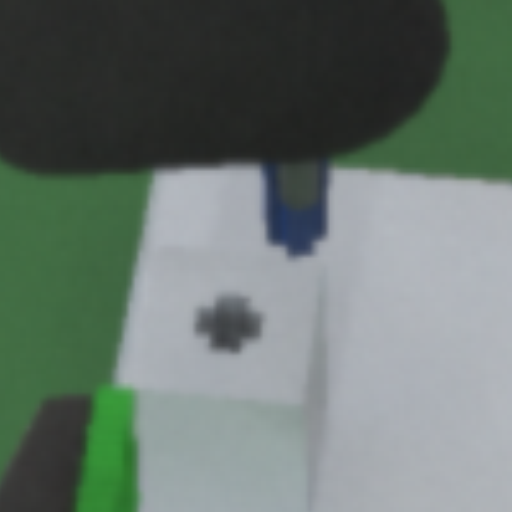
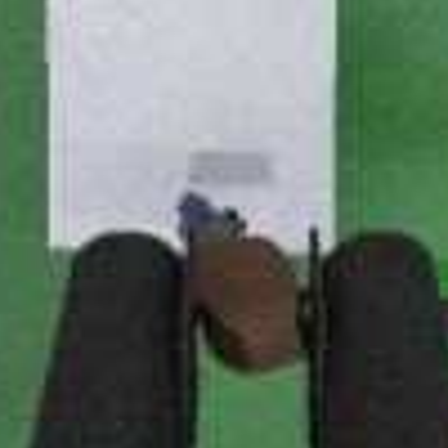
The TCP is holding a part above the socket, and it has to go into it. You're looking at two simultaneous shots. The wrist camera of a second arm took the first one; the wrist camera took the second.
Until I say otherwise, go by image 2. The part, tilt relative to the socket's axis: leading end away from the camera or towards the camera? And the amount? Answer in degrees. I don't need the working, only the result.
Away, 3.4°

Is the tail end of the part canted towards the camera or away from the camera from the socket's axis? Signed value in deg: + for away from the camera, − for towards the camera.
-3.4

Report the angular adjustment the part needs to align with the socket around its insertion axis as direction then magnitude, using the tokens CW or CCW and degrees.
CW 15.2

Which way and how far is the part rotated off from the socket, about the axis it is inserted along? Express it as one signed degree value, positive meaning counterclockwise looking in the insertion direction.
+15.2°

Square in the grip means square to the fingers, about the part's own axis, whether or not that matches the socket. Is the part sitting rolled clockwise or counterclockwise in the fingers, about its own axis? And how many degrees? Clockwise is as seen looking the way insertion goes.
Counterclockwise, 15.4°

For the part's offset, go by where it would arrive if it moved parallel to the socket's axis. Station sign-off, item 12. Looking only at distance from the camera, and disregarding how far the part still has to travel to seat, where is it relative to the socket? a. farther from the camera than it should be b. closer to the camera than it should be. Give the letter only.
b

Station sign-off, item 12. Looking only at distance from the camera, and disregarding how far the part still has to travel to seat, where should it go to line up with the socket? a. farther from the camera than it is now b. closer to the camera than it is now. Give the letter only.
a

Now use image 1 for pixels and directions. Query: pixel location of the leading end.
[296, 230]

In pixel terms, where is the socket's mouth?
[229, 323]

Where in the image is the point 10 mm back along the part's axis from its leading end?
[295, 168]

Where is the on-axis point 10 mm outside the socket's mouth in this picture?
[220, 243]

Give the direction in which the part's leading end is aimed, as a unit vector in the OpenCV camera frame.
[0.02, 0.41, 0.91]

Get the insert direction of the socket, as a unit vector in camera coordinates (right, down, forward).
[0.04, 0.56, 0.83]

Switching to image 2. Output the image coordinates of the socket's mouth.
[229, 224]

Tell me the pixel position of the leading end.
[192, 205]

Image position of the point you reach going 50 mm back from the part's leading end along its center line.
[256, 317]

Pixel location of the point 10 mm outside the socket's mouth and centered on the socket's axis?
[228, 245]

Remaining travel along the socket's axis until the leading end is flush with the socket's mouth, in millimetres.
4.7 mm

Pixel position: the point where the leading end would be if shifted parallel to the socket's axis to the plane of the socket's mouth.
[193, 196]

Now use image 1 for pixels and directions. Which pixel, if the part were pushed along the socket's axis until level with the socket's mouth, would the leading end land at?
[298, 268]

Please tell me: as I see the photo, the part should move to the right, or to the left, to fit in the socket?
To the left
